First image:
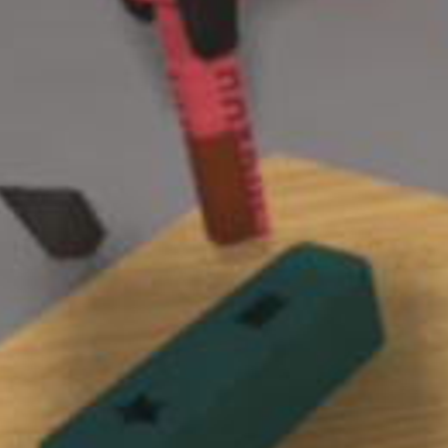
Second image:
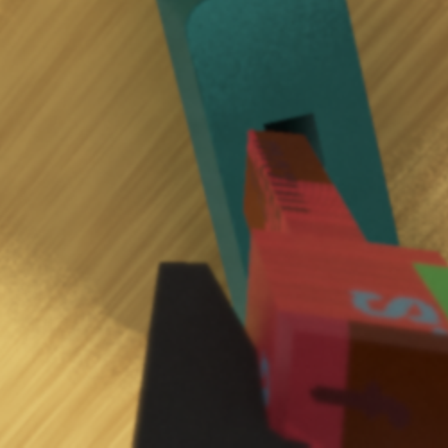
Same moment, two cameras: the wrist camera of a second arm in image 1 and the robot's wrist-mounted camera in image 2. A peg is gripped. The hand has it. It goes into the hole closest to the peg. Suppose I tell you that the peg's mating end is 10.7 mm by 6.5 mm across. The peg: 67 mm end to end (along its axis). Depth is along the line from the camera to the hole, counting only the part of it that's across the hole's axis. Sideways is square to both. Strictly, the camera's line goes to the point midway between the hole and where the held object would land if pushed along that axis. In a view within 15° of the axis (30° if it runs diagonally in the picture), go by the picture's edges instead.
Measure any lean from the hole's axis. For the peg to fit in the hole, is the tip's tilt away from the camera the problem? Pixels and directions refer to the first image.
No
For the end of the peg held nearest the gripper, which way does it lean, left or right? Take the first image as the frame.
right
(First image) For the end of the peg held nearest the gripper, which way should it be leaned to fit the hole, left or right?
left
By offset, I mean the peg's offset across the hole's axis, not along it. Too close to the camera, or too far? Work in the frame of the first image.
Too far.
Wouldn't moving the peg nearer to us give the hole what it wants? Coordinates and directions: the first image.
Yes
